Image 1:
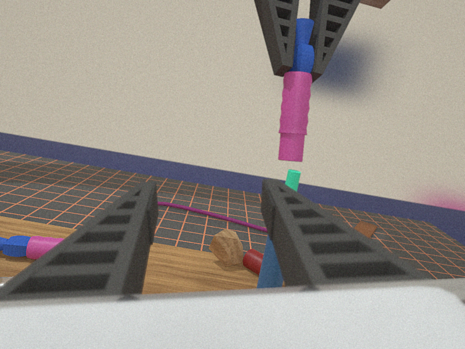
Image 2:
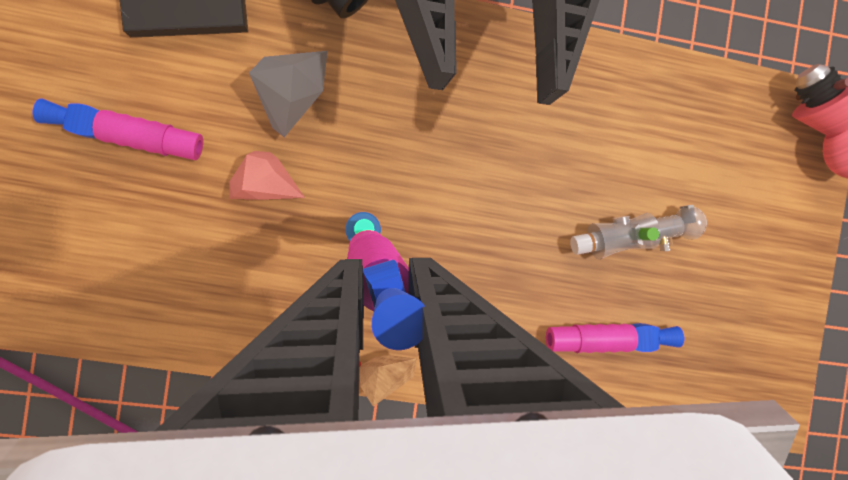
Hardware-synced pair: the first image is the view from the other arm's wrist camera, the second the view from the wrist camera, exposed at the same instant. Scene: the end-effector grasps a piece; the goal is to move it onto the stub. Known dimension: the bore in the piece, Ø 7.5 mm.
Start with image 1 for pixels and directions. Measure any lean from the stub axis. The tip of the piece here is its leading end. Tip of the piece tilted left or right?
Right
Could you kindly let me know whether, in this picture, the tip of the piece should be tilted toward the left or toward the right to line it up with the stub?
The tip should be tilted toward the left.
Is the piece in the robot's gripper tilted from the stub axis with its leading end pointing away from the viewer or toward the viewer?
toward
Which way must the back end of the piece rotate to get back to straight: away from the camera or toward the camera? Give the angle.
Toward the camera, 8°
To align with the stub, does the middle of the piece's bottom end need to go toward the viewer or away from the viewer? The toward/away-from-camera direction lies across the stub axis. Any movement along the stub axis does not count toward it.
toward
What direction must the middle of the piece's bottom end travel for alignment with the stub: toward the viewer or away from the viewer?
toward
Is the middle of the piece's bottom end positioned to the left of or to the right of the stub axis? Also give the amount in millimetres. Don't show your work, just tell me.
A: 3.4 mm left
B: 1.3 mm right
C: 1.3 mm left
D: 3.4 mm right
A
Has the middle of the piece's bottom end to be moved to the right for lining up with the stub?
yes
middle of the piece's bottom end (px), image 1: [290, 160]
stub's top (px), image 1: [294, 171]
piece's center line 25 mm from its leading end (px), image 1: [294, 114]
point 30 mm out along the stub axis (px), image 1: [306, 114]
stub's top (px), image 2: [364, 229]
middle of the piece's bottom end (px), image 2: [368, 249]
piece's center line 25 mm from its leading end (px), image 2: [375, 266]
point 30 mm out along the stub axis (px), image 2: [366, 228]
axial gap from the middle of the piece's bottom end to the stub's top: 3.9 mm
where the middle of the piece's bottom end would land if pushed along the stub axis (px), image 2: [367, 248]
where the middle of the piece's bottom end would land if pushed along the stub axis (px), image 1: [288, 167]
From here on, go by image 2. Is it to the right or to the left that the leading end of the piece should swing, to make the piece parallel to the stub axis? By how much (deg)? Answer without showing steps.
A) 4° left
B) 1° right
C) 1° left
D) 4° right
D
